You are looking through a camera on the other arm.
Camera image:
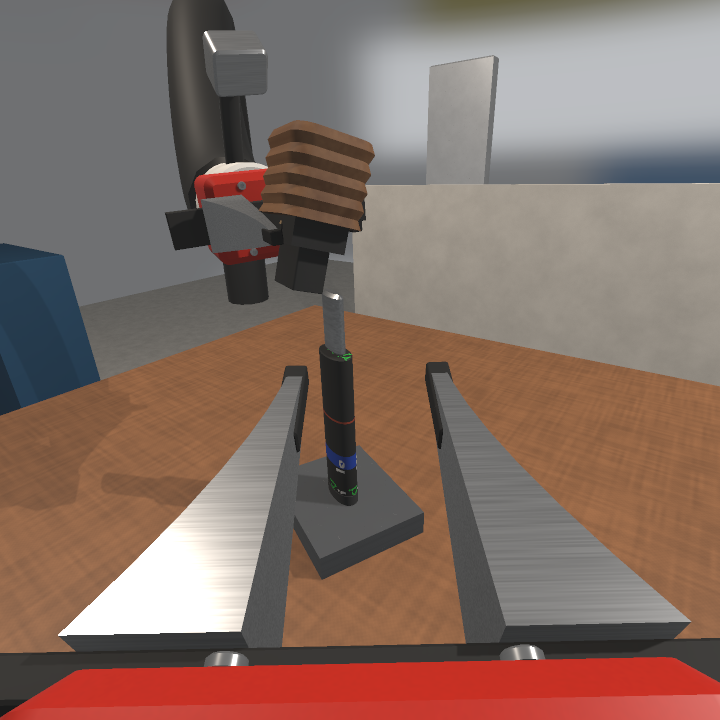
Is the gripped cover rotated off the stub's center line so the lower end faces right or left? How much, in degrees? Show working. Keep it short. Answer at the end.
Lower end at (297, 287)
50 mm back along its center line: (313, 189)
If it were straight, that would be at (288, 186)
The difference has a component of 23.8 px right
At about 2.02 px/mm, that's 23.8 / 2.02 = 11.8 mm
Its upper end leans asin(11.8 / 50) = 14° that way, so its lower end points left
=> Left, 14°
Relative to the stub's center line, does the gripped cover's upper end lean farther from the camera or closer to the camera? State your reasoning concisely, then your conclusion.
If it were straight, the gripped cover would be seen about 77° from end-on
It's seen about 84° from end-on
Its upper end leans 84 - 77 = 7° farther from the camera, so its lower end points closer to the camera
=> Farther
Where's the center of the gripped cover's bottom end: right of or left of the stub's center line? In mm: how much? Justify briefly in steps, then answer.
Lower end at (297, 287), stub at (331, 291)
Gap along the axis ≈ 5.1 mm
Pushed straight on, it lands at (298, 296)
Its miss has a component of 33.8 px left
Scale that way ≈ 1.82 px/mm
Offset = 33.8 / 1.82 = 18.6 mm
=> Left, 18.6 mm
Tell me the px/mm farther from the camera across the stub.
0.4
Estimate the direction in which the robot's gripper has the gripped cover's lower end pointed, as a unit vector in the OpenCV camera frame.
[-0.20, 0.95, 0.25]
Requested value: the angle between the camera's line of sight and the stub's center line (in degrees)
76°
